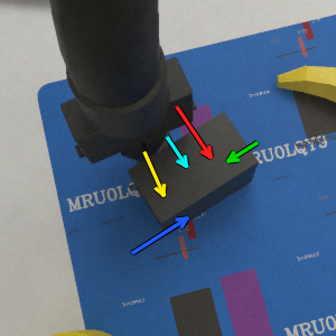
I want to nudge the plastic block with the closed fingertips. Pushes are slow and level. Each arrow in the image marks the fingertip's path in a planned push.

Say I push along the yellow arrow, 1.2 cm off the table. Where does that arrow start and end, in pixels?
From (144, 152) to (163, 195)

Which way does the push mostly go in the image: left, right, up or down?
down

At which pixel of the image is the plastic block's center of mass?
(193, 176)

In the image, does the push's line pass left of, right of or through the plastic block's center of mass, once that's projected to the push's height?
Left of it

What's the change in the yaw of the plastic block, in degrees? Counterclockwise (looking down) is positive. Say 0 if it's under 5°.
32
